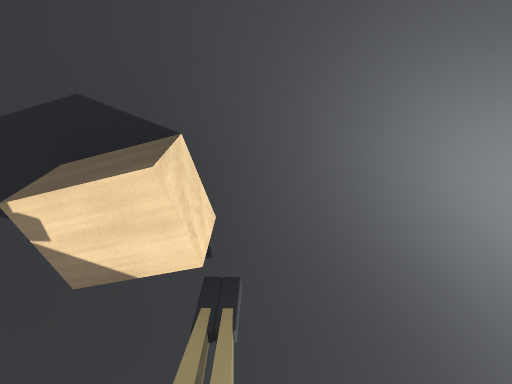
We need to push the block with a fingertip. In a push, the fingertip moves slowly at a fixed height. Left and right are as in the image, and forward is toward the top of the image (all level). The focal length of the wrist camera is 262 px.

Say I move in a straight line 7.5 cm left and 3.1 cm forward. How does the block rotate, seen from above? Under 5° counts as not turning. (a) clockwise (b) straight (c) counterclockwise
a

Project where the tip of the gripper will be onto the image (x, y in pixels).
(46, 230)

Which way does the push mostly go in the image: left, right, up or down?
left

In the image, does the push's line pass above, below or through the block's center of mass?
Below it

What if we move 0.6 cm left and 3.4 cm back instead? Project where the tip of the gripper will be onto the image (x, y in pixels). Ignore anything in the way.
(215, 324)

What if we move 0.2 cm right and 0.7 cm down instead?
(228, 271)
